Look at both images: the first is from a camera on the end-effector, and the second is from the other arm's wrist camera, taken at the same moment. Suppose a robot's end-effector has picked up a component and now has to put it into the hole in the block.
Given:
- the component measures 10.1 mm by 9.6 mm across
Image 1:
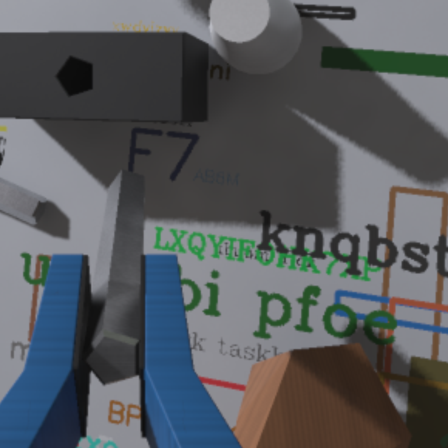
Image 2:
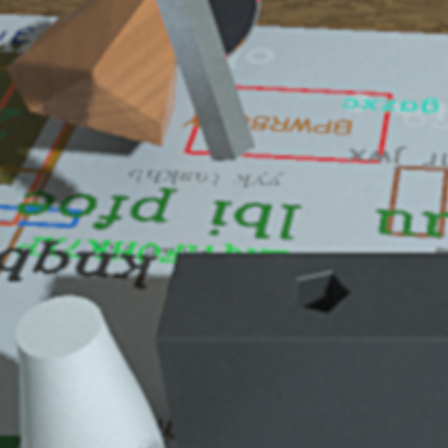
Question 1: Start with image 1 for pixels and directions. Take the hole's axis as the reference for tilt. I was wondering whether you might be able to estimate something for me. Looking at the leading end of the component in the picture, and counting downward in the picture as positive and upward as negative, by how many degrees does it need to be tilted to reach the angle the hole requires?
+15.6°
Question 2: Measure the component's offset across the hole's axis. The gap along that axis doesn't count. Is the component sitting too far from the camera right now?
No
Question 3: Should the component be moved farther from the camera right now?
Yes
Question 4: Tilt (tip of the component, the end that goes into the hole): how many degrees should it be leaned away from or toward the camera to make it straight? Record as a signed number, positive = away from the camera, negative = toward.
-13.0°
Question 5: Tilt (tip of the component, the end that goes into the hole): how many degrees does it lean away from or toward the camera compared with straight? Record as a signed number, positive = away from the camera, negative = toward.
13.0°
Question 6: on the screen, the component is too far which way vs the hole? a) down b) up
a
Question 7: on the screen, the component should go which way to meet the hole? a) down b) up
b
